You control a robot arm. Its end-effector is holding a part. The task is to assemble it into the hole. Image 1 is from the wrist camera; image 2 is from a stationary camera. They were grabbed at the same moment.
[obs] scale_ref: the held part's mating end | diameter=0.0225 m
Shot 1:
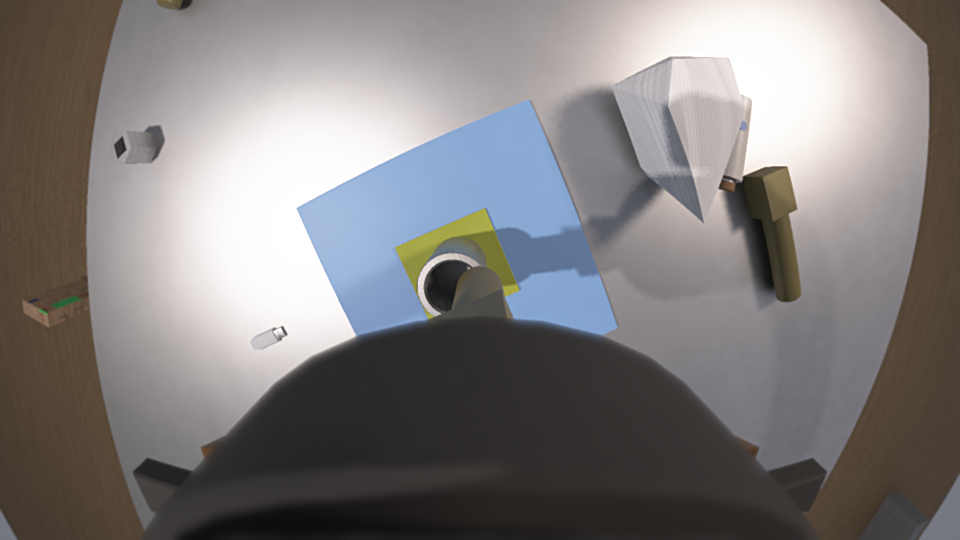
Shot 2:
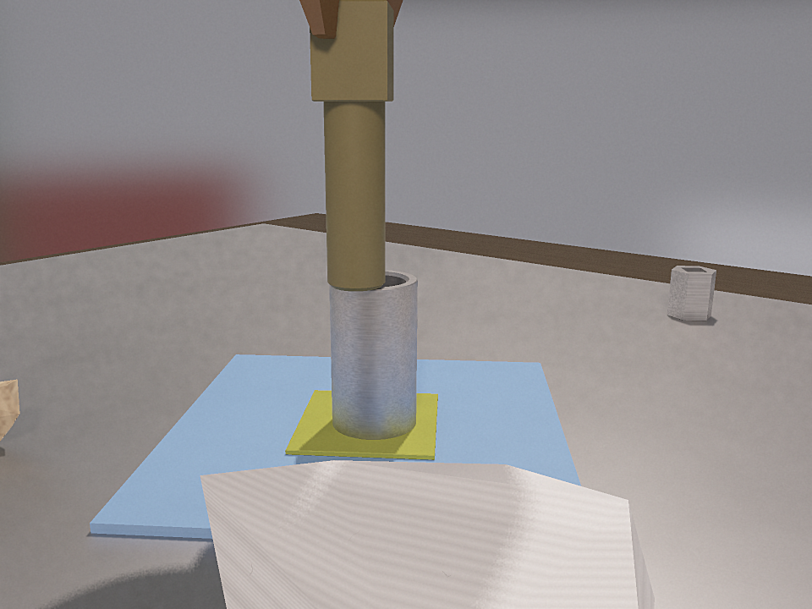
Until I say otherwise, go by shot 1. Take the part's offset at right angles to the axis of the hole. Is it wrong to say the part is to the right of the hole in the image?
No
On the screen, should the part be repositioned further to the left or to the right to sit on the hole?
It should be repositioned further to the left.
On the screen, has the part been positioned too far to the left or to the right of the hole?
It has been positioned too far to the right.
